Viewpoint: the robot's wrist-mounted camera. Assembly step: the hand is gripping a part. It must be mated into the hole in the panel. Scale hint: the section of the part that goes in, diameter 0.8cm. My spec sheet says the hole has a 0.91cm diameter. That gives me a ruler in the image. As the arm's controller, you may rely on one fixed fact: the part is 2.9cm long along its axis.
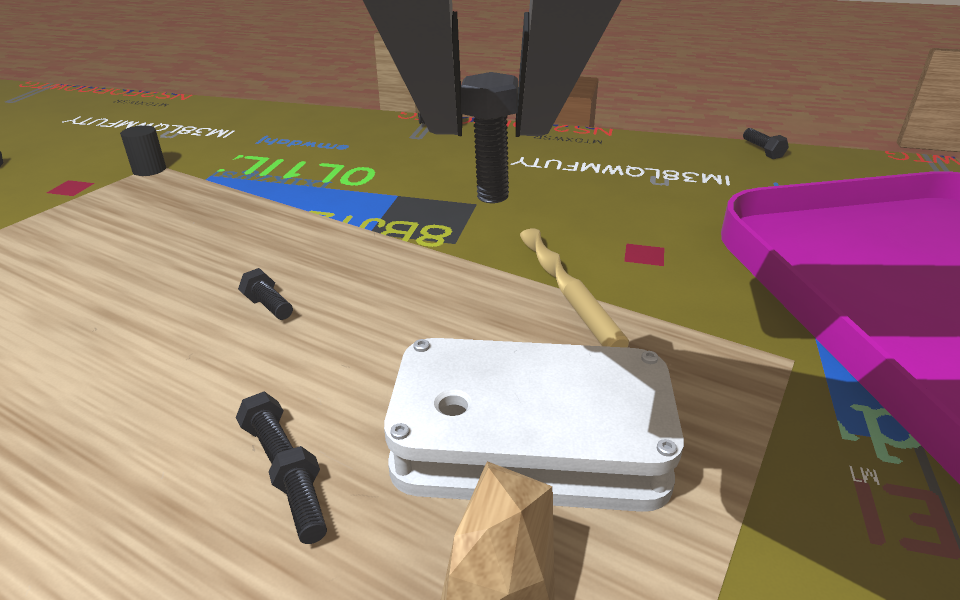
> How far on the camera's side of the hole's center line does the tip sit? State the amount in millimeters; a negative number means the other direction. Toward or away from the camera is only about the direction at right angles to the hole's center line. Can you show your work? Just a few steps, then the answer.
Tip at (493, 196), hole at (453, 402)
Gap along the axis ≈ 69.6 mm
Pushed straight in, it lands at (491, 404)
Its miss has a component of 2.8 px toward the camera
Scale that way ≈ 2.27 px/mm
Offset = 2.8 / 2.27 = 1.2 mm
Answer: 1.2
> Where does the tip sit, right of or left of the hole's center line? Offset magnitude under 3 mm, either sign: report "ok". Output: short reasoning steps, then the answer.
Tip at (493, 196), hole at (453, 402)
Gap along the axis ≈ 69.6 mm
Pushed straight in, it lands at (491, 404)
Its miss has a component of 38.1 px right
Scale that way ≈ 3.28 px/mm
Offset = 38.1 / 3.28 = 11.6 mm
Answer: Right
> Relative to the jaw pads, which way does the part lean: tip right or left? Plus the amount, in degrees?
3° right
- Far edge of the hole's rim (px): (453, 392)
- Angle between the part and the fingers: 37°
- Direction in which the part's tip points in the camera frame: [0.04, 0.82, 0.57]
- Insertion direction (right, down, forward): [0.00, 0.82, 0.57]
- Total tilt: 2°
